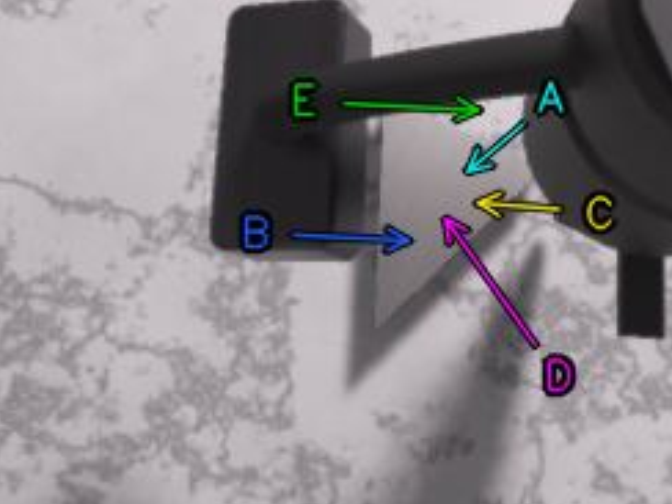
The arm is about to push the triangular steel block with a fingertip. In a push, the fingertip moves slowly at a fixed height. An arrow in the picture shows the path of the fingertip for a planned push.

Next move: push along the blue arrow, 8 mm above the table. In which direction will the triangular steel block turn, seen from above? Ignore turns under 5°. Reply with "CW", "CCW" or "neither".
CCW

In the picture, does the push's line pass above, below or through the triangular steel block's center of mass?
Below it

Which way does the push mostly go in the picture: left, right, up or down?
right

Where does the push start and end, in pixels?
From [293, 234] to [408, 240]
